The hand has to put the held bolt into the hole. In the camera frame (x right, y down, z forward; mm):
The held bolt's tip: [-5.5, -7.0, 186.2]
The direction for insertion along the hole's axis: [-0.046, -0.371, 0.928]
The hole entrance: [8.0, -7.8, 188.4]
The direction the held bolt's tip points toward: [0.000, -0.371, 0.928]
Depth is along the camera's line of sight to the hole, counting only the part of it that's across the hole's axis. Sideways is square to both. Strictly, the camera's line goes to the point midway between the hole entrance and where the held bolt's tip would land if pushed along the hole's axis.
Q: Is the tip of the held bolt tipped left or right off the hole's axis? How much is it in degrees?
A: 3 degrees right
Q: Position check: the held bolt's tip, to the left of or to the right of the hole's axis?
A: left
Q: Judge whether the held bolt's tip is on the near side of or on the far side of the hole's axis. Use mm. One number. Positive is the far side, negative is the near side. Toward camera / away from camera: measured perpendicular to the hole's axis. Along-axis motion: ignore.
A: -2.1
